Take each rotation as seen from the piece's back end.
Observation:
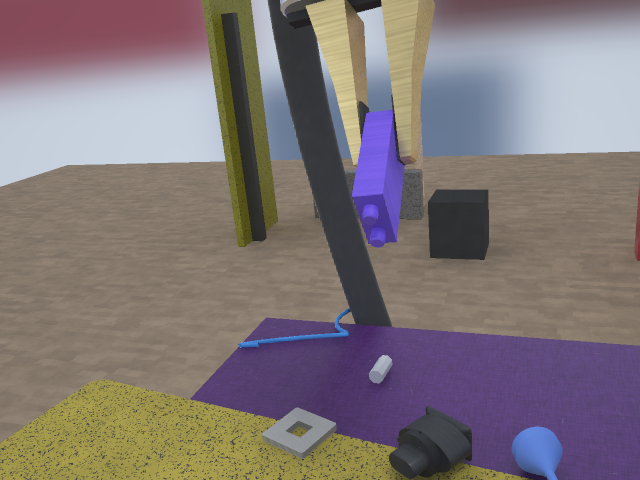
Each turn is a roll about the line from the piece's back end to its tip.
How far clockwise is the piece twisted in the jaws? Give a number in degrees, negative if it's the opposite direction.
-4
